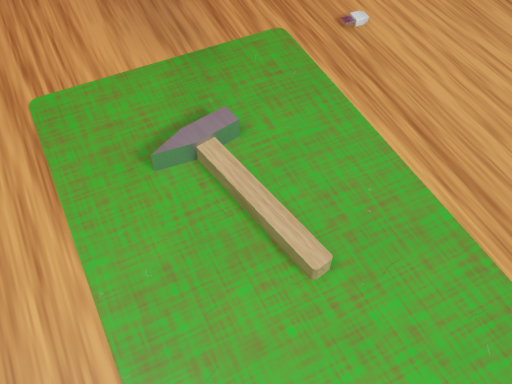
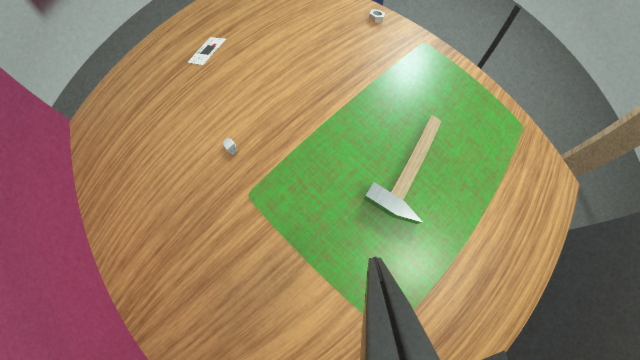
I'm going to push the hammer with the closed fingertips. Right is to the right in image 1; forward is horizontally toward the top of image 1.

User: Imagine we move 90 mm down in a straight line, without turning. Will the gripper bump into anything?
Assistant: No.
